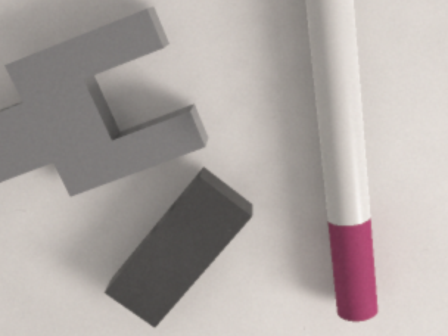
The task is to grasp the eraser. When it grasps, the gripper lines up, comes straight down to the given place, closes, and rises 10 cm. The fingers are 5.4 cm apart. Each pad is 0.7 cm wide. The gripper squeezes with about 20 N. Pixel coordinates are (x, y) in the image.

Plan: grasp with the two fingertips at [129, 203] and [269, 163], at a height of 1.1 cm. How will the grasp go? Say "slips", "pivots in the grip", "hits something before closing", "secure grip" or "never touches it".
slips
